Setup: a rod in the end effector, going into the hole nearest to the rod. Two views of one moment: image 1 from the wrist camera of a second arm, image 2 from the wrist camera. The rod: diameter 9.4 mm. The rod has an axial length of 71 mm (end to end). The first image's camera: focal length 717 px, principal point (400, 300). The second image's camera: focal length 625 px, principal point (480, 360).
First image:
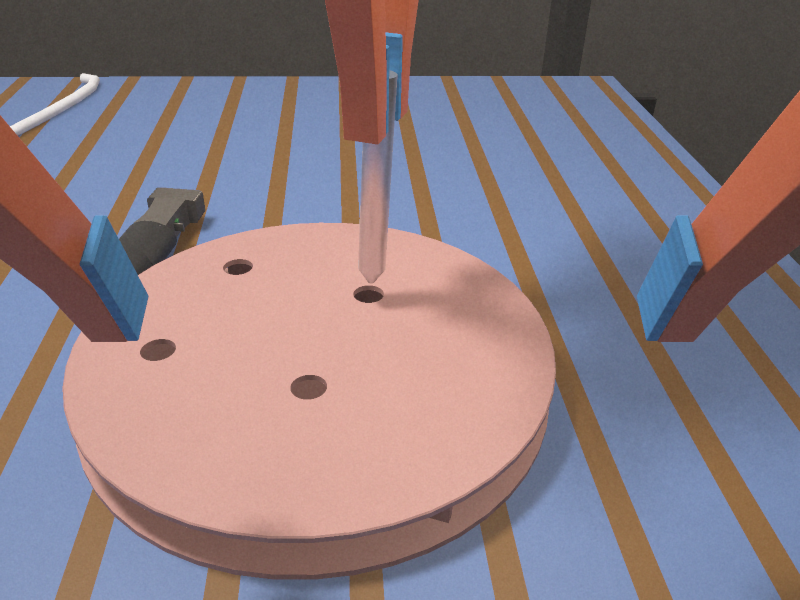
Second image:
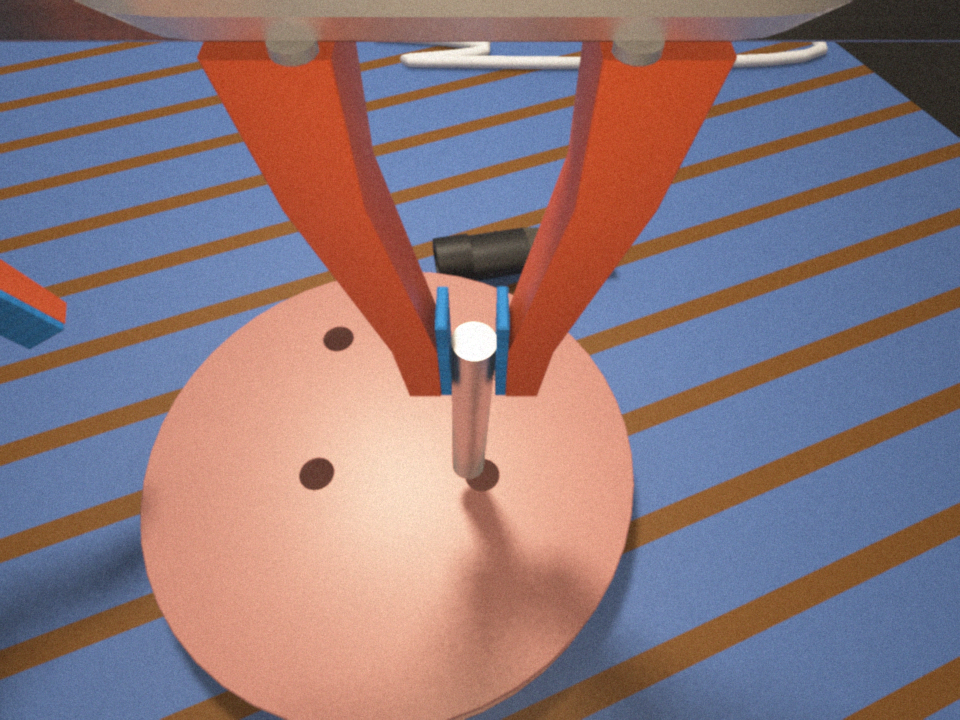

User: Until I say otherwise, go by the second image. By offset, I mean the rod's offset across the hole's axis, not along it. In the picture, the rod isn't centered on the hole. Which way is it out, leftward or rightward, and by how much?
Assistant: Leftward, 4.4 mm
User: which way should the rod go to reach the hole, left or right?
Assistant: right
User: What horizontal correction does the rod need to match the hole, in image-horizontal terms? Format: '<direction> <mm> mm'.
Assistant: right 4.4 mm
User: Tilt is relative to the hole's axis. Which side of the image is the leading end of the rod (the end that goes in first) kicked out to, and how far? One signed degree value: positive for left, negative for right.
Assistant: 2°
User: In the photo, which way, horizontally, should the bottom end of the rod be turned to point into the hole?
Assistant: Right
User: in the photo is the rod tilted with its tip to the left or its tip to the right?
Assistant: left
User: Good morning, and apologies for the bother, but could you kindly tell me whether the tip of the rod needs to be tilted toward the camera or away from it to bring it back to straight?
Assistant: Toward
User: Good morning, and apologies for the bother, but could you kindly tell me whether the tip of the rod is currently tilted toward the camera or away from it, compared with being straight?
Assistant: Away
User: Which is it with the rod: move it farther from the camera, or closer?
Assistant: Move it farther from the camera, 2.4 mm.
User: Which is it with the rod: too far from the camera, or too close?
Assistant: Too close to the camera, 2.4 mm.
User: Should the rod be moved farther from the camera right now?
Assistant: Yes
